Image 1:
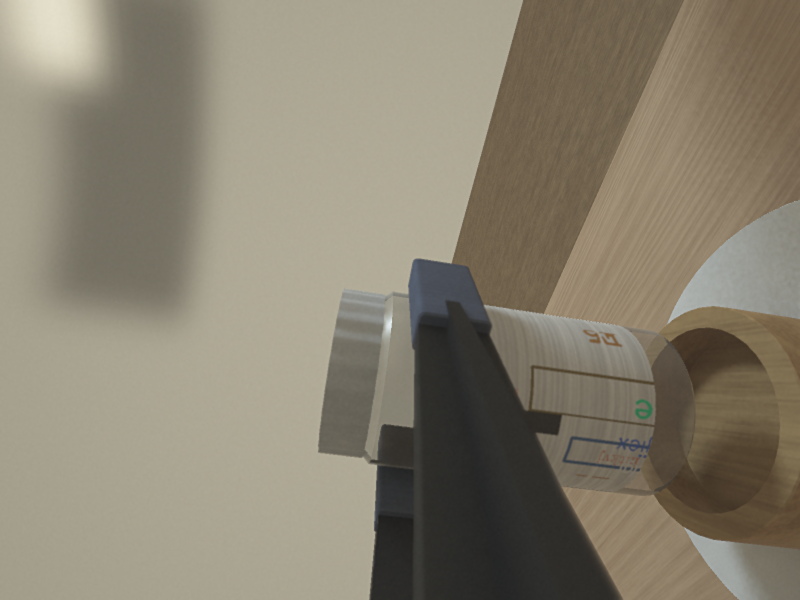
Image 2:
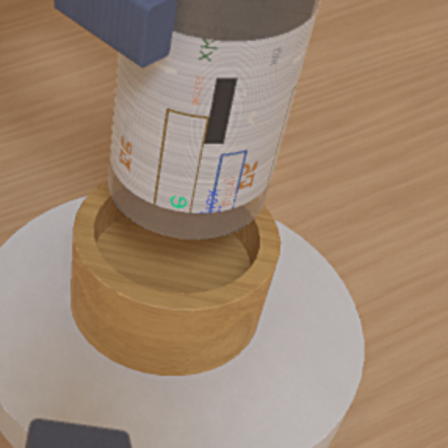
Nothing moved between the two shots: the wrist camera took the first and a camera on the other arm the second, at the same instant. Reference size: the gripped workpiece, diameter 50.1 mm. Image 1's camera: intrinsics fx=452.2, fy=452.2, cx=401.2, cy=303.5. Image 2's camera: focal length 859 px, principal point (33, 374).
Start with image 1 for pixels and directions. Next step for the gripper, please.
It's lined up and straight, so push it straight in.
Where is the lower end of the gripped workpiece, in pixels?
(640, 409)
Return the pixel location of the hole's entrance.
(697, 415)
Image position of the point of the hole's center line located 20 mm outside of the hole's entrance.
(637, 407)
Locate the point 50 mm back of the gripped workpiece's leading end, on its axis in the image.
(484, 389)
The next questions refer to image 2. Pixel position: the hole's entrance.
(176, 232)
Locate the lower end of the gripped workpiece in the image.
(185, 189)
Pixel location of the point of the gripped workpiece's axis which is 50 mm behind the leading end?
(210, 47)
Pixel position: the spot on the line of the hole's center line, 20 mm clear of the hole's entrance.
(184, 186)
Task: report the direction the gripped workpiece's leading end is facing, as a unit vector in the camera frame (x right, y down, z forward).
[0.00, 0.60, 0.80]
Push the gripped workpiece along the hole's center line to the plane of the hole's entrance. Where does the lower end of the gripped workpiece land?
(178, 231)
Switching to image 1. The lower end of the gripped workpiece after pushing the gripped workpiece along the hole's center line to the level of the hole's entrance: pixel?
(695, 417)
